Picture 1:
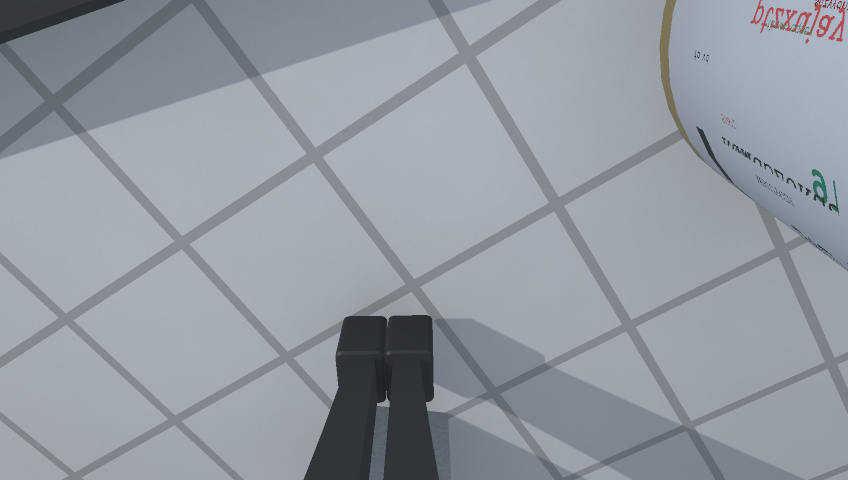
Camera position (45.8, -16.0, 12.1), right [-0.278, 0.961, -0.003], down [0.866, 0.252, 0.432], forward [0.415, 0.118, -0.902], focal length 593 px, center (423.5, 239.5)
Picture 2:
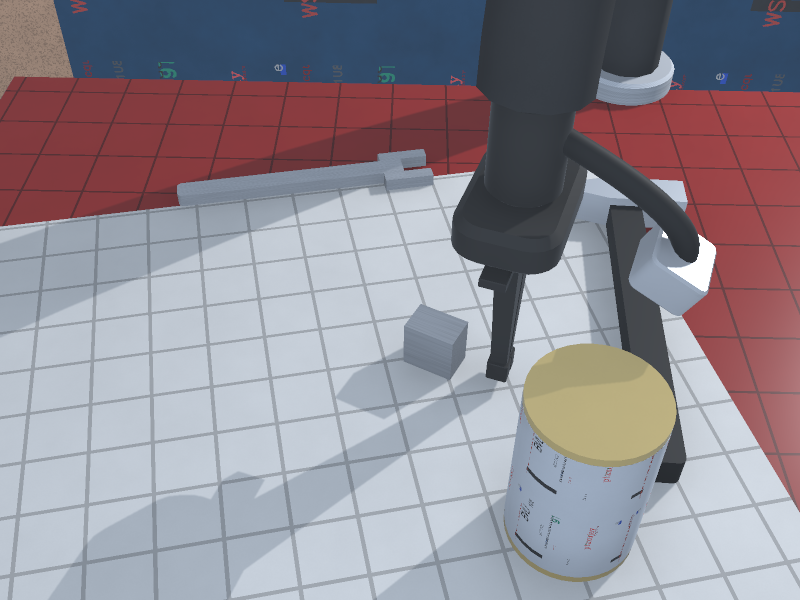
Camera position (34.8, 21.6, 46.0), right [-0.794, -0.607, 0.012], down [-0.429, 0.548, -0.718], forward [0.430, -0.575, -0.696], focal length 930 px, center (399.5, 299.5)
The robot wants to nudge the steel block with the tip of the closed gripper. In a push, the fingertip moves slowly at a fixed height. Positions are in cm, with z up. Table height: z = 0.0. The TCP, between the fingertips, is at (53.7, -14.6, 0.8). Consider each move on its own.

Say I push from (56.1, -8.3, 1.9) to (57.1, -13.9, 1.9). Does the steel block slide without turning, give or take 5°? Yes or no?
No

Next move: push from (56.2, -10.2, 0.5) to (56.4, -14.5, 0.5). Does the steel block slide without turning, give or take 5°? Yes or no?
No

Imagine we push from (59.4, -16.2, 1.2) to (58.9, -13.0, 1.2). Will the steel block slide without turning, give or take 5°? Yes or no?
No

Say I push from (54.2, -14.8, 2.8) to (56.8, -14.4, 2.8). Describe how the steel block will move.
It slides, and turns counterclockwise by about 10° (seen from above).

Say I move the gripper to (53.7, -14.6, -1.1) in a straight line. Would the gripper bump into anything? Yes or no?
Yes
